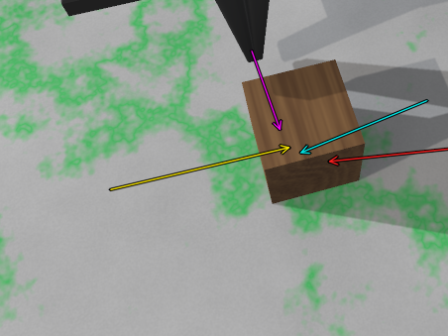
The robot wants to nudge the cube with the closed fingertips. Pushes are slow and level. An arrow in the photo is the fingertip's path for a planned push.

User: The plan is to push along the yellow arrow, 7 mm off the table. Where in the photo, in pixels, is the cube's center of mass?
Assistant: [302, 133]

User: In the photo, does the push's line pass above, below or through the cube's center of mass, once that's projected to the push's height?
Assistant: Through it

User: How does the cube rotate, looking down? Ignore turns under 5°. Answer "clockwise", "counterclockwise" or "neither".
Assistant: neither
